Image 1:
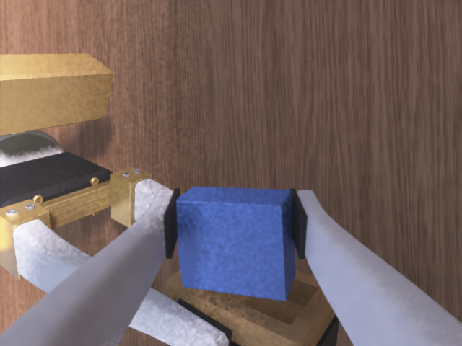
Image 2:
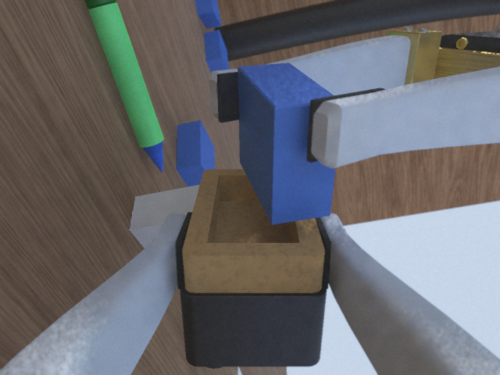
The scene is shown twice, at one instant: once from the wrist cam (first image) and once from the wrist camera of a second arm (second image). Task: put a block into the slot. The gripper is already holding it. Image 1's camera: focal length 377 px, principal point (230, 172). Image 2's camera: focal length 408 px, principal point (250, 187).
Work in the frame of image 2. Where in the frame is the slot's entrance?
(252, 203)

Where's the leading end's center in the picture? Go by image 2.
(279, 187)

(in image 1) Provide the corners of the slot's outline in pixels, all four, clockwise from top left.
(185, 279), (221, 252), (319, 288), (290, 325)

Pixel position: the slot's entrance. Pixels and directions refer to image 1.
(251, 283)

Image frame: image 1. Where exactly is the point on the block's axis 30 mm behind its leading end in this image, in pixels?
(233, 204)

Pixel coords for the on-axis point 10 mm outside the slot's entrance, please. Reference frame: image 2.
(252, 174)

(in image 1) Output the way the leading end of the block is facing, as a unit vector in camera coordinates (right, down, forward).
[0.08, 0.97, 0.25]

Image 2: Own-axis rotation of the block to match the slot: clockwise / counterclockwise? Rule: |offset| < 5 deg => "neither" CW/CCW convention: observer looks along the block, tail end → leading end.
clockwise

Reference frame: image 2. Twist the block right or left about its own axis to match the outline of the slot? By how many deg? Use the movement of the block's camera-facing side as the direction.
left, 14 deg

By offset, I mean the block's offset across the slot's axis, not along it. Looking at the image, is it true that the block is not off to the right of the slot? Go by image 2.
No

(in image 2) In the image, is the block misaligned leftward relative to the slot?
No

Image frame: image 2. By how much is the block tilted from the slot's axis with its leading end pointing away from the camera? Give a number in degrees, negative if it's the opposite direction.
6

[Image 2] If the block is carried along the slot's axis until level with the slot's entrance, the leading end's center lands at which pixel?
(279, 203)

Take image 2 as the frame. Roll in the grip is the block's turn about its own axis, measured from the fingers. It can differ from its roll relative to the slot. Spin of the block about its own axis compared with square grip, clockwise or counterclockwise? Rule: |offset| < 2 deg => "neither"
clockwise

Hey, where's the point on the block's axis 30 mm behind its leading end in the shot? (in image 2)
(283, 93)

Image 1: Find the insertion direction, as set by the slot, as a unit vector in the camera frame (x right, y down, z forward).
[0.00, 0.95, 0.31]

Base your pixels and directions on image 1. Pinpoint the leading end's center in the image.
(239, 281)

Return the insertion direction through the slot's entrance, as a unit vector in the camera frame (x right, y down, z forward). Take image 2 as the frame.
[0.00, 0.91, 0.42]

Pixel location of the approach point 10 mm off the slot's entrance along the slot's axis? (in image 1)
(251, 261)

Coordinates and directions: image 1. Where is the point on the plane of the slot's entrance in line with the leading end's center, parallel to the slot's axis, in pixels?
(239, 294)

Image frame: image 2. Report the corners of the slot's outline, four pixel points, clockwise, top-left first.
(218, 175), (286, 175), (299, 242), (207, 242)

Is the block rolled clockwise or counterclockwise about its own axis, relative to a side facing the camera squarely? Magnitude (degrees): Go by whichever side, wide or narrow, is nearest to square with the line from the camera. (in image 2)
counterclockwise, 19 deg

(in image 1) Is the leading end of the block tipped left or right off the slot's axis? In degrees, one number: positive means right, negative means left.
5

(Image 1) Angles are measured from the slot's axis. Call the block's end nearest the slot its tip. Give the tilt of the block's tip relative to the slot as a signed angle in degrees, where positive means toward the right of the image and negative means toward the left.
+5°

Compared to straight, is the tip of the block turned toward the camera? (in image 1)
Yes

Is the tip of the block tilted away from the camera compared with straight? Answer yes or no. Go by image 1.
no
